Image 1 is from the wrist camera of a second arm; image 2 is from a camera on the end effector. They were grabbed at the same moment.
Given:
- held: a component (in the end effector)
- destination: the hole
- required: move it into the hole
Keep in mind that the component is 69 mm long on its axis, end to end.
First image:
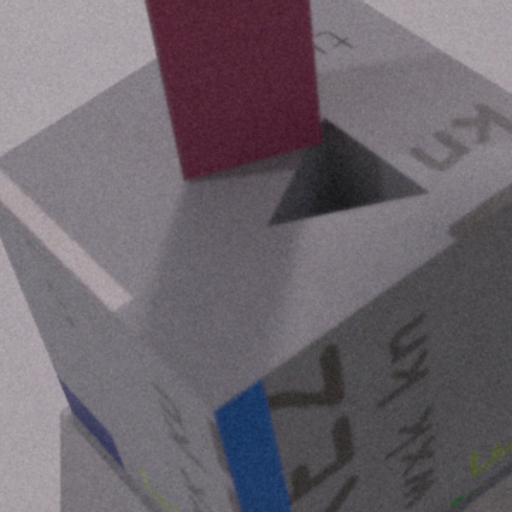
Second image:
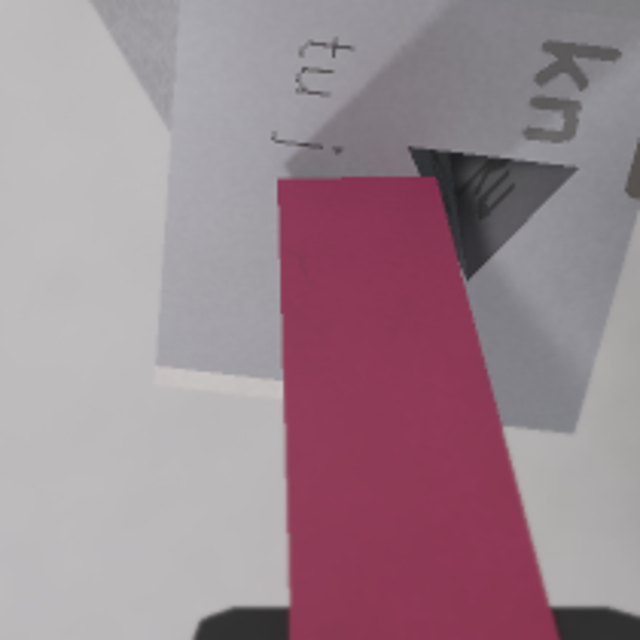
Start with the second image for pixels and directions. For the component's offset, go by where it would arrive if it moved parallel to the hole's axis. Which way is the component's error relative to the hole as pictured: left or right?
Left
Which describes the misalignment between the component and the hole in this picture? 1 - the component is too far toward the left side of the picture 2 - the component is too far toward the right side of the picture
1
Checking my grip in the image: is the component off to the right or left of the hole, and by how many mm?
Left, 12.3 mm
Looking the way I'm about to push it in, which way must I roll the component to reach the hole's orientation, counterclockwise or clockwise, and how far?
Clockwise, 5.7°.
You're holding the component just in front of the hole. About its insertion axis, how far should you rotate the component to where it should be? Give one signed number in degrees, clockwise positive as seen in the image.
+5.7°
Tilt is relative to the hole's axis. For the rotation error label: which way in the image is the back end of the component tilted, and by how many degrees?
Right, 4.5°
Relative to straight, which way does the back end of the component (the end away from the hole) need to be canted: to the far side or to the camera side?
Camera side
